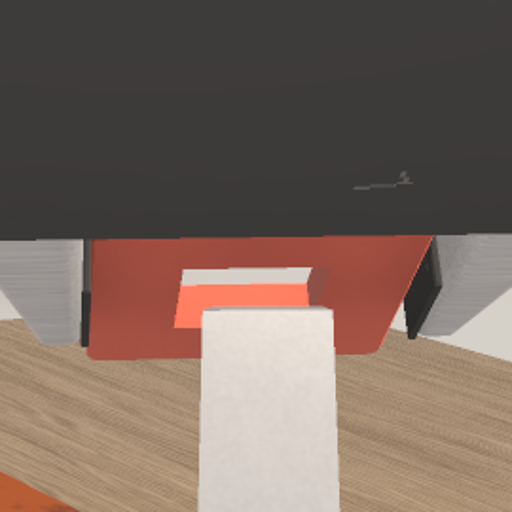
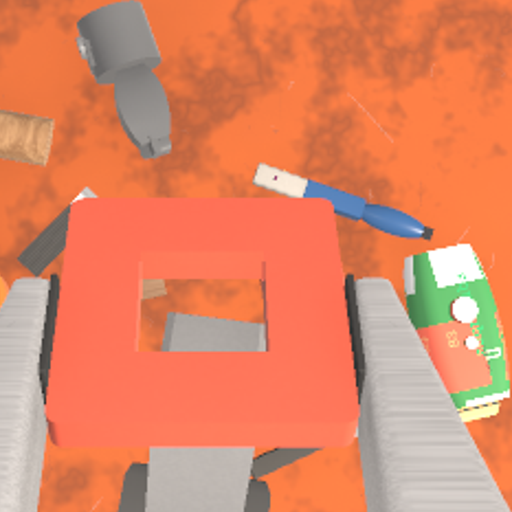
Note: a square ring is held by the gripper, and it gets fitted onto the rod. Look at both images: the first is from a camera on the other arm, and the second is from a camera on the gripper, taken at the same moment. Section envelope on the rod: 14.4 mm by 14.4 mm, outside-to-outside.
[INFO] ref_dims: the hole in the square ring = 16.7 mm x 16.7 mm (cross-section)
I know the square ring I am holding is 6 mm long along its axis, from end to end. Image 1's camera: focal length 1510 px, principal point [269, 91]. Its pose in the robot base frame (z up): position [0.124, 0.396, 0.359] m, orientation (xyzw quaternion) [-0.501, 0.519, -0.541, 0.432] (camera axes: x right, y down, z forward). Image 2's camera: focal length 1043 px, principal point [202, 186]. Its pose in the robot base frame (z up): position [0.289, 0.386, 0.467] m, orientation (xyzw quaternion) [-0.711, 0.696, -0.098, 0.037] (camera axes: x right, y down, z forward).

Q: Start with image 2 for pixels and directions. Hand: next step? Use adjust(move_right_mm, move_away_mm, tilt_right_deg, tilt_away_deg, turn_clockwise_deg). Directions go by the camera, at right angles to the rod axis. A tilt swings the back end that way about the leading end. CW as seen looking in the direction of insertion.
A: adjust(2.0, -0.2, 4, 5, 6)
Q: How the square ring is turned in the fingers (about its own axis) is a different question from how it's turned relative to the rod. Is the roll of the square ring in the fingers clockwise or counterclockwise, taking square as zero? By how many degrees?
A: 0 deg
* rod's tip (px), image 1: [267, 331]
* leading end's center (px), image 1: [250, 298]
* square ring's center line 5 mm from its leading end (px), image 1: [247, 259]
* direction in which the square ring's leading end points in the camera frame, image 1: [0.07, 0.85, -0.52]
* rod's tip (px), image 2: [214, 350]
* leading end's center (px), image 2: [202, 326]
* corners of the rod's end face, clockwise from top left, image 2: [175, 313], [260, 323], [255, 390], [164, 378]
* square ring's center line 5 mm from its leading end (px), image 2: [202, 302]
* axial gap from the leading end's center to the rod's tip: 4.3 mm
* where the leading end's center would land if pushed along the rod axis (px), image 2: [199, 347]
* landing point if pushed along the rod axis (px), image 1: [249, 331]
